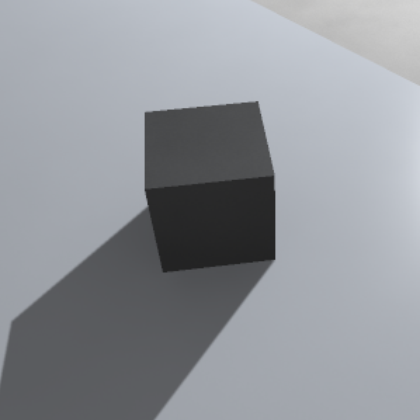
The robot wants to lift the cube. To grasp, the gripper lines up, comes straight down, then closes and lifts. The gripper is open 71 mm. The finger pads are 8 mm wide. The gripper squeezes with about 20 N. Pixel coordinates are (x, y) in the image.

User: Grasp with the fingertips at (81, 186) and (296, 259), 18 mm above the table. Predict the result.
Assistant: It slips out as the fingers close.
